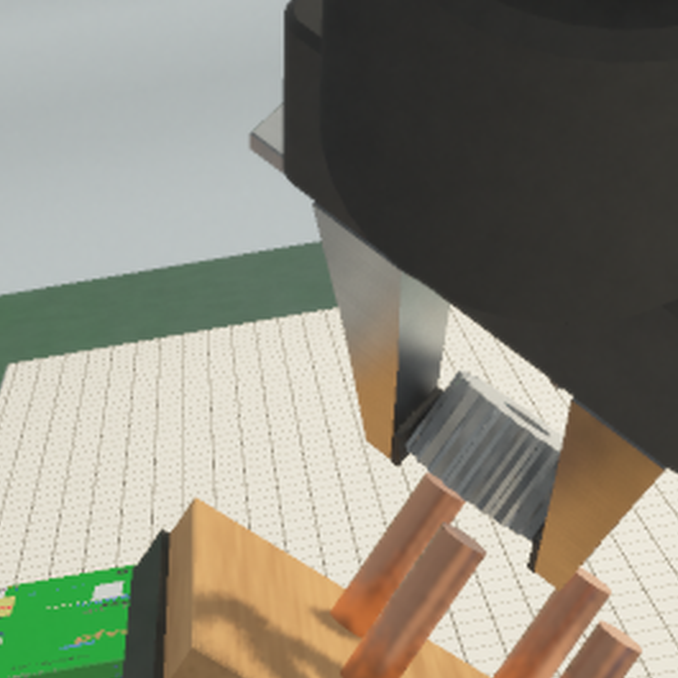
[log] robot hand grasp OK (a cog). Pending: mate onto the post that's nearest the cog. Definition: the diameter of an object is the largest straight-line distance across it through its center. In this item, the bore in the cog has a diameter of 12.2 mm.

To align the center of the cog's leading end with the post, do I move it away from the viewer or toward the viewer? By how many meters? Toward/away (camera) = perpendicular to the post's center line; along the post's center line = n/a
Can't tell exactly from this view: probably between 0.006 m toward and 0.007 m away. A closer look or another angle would help.
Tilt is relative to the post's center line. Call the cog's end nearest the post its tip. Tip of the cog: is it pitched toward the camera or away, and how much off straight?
Toward, 2°
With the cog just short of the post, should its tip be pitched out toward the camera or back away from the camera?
Back away from the camera
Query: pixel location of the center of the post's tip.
(464, 538)
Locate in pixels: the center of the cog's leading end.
(474, 492)
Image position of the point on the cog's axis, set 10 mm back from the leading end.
(502, 454)
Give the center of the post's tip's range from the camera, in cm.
50.9 cm
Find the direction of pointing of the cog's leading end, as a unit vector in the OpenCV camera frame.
[-0.59, 0.80, 0.11]
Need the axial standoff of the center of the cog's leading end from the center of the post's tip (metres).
0.009
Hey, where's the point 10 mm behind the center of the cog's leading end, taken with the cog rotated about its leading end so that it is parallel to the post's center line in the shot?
(500, 454)
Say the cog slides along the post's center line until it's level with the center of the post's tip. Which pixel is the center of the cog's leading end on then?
(450, 527)
